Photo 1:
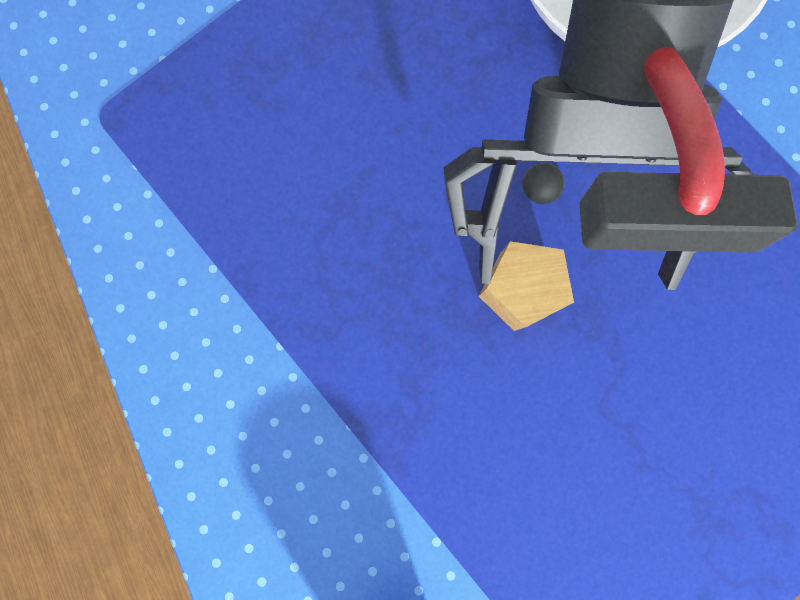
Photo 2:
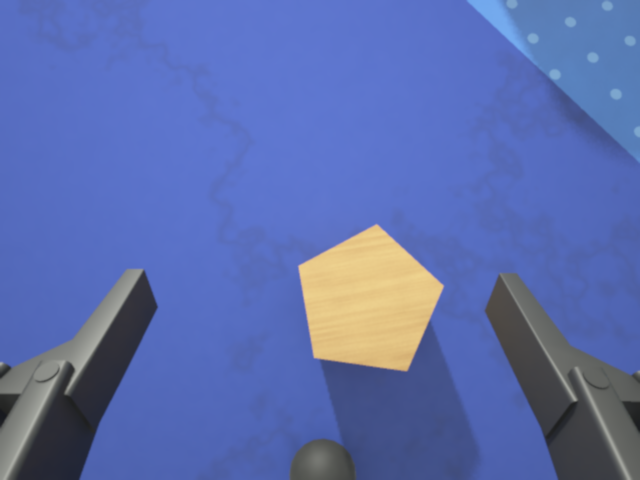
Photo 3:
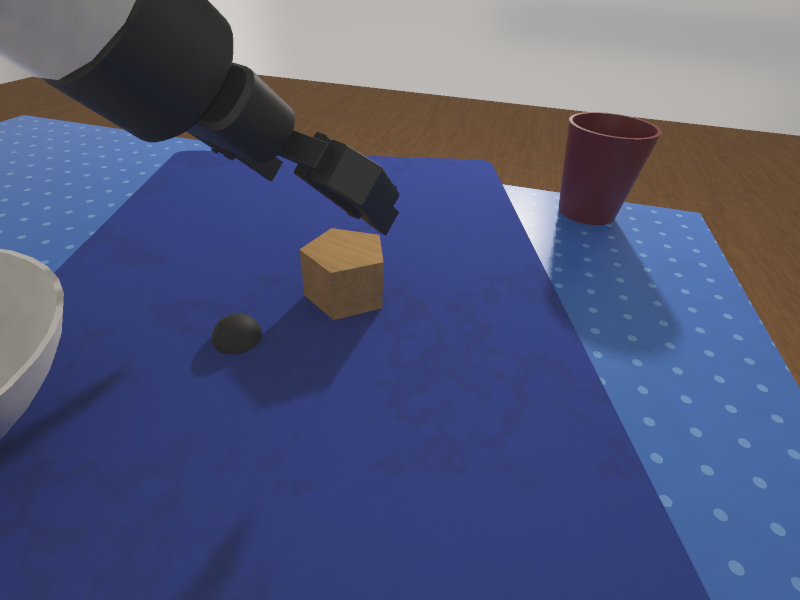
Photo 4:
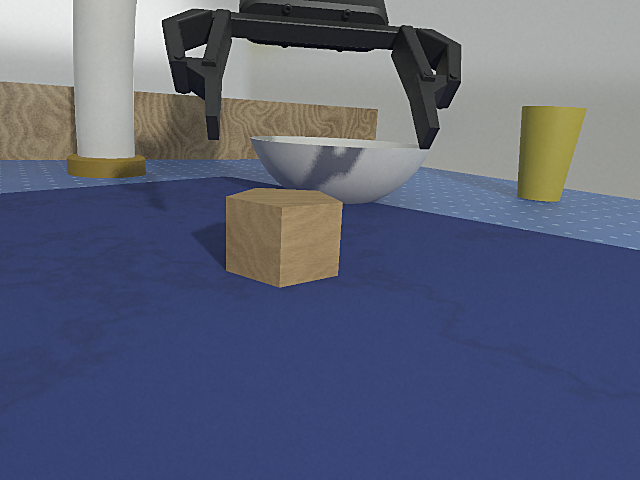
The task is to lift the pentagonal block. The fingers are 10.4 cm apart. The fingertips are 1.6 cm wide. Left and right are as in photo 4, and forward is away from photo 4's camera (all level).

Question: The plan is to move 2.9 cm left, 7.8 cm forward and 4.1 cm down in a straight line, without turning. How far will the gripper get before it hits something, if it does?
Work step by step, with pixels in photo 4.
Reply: Path of the gripper's tip: (325, 133) to (278, 189)
Height above the table: 7.1 cm to 3.0 cm
Nothing is in the way.
Answer: All the way
